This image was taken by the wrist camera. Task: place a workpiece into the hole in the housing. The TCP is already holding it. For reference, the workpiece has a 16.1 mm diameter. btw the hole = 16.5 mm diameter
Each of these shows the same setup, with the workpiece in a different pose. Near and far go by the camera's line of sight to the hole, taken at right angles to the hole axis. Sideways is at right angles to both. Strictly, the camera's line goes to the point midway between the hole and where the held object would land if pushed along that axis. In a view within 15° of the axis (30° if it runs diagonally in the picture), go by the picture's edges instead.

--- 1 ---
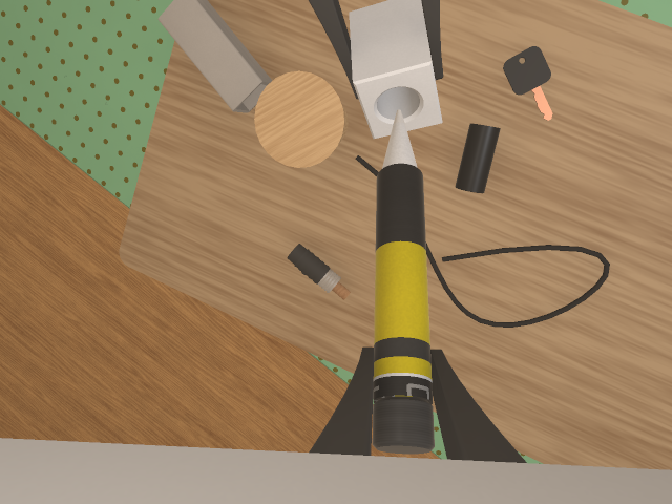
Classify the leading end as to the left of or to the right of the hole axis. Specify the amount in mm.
Left, 0.1 mm
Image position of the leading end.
(398, 111)
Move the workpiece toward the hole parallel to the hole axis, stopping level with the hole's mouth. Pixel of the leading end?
(398, 106)

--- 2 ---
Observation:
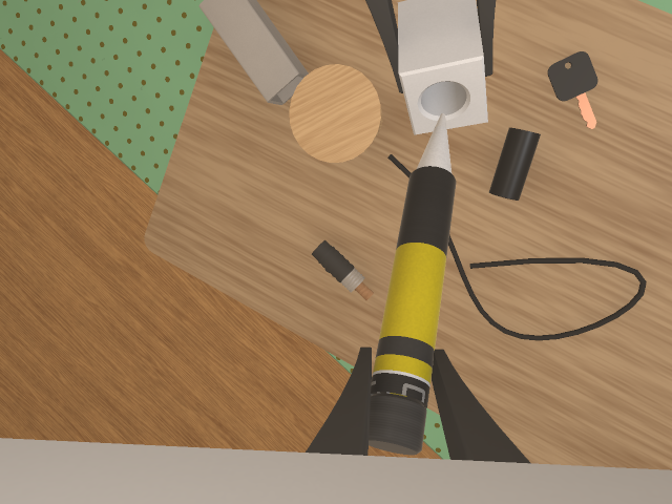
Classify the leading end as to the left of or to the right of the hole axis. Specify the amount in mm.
Left, 0.7 mm
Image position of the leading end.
(442, 115)
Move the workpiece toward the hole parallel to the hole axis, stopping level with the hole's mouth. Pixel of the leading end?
(442, 114)

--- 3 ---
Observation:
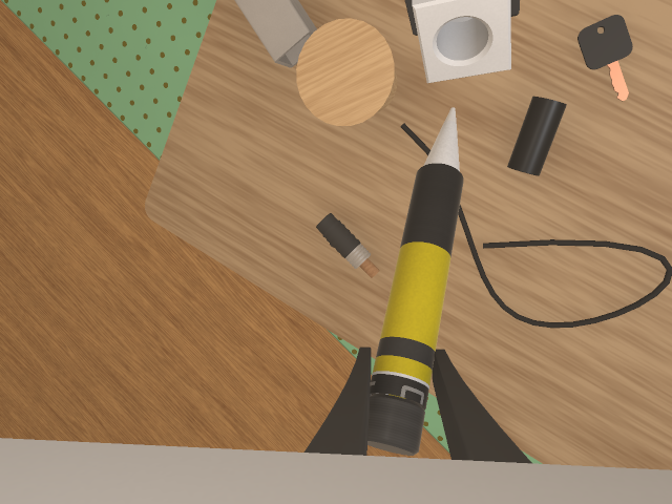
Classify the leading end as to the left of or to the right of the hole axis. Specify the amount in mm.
Left, 3.6 mm
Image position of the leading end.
(453, 109)
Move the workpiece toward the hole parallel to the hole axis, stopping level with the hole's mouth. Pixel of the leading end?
(452, 103)

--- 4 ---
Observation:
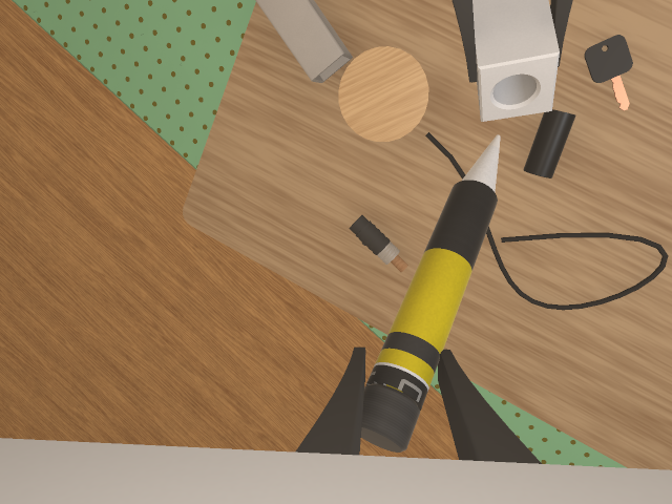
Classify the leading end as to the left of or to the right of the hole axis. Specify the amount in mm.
Left, 8.2 mm
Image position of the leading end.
(498, 136)
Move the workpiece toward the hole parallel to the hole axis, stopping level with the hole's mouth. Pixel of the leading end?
(492, 91)

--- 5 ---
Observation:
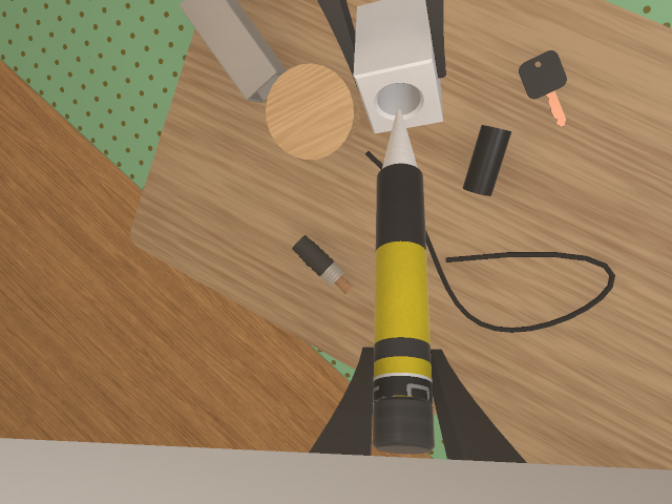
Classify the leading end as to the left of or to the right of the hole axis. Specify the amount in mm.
0.0 mm
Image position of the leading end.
(398, 111)
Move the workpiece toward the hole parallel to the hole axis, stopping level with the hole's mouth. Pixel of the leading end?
(398, 102)

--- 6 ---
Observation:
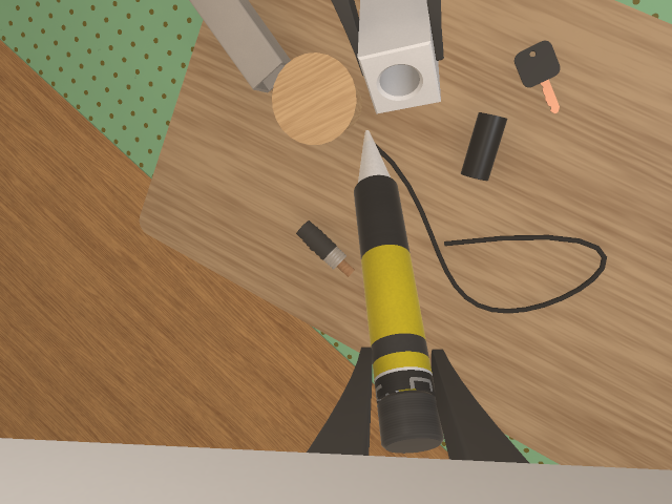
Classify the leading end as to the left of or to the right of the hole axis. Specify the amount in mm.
Left, 13.0 mm
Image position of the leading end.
(367, 131)
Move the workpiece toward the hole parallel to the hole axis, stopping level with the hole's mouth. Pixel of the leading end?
(368, 90)
